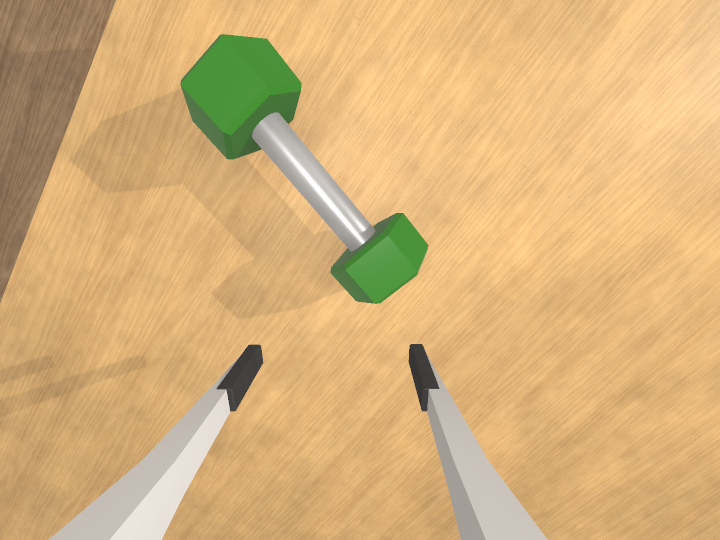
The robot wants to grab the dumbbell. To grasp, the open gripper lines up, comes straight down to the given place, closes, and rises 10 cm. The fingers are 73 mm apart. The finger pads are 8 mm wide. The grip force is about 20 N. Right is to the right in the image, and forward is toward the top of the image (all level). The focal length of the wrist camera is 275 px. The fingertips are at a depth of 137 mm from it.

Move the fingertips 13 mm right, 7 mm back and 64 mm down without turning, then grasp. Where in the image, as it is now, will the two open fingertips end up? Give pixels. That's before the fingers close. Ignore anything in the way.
(311, 312) and (411, 311)

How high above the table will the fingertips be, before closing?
48 mm

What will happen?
The fingers miss it, and close on air.

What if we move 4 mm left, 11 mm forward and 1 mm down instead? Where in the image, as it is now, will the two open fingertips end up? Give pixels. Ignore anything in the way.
(252, 332) and (401, 331)

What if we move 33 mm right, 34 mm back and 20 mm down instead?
(333, 384) and (455, 384)

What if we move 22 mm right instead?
(305, 354) and (452, 353)

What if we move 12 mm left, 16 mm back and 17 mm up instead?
(227, 406) and (387, 406)
